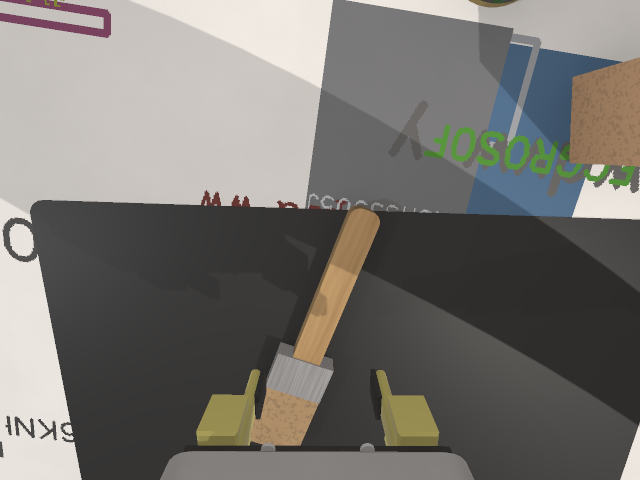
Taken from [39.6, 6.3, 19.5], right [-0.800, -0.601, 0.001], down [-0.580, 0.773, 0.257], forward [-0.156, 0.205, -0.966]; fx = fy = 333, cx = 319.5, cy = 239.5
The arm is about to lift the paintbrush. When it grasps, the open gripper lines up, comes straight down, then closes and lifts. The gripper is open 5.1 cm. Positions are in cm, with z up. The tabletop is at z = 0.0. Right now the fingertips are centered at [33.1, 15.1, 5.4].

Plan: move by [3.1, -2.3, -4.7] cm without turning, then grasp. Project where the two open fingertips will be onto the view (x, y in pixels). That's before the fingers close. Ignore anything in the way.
[257, 274] and [342, 274]

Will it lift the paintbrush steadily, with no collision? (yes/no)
no
